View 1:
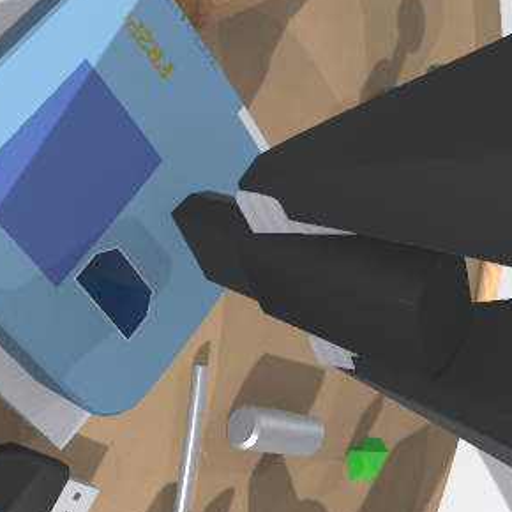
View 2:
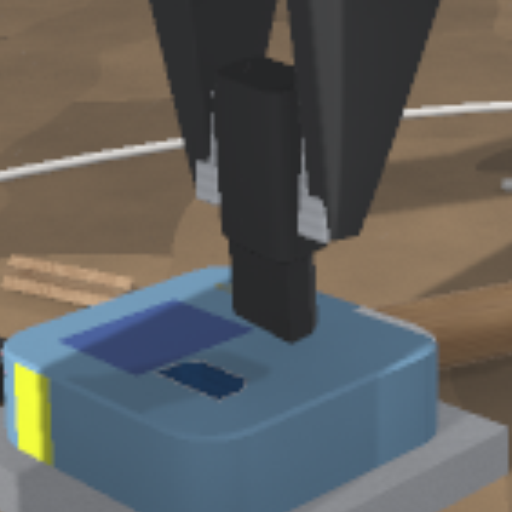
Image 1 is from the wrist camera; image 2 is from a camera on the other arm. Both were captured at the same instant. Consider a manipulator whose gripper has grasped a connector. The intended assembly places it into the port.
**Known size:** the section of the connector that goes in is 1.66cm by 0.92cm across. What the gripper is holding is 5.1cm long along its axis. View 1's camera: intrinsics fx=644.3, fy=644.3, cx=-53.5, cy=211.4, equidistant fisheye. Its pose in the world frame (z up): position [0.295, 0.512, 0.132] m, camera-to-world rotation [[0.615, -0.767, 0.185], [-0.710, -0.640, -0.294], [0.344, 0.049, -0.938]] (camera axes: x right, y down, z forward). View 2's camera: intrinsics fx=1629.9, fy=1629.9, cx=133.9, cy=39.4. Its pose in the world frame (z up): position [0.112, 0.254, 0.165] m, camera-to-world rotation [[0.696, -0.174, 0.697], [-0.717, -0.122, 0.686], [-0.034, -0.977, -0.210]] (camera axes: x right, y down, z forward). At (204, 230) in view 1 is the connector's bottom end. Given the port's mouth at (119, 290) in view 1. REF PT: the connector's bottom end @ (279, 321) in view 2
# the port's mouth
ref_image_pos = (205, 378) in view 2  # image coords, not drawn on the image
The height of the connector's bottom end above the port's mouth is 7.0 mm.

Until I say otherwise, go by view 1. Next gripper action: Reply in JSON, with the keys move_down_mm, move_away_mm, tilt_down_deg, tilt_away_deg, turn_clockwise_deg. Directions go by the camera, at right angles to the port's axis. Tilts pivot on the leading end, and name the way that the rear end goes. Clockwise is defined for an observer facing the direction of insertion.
{"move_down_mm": 13.4, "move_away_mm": -12.0, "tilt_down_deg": -8, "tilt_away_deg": 1, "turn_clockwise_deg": -4}
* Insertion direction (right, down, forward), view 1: [-0.34, -0.05, 0.94]
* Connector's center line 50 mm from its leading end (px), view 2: (266, 81)
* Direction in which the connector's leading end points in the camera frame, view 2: [0.08, 0.94, 0.33]
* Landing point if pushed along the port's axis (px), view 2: (280, 354)
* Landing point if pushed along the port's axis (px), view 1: (180, 228)
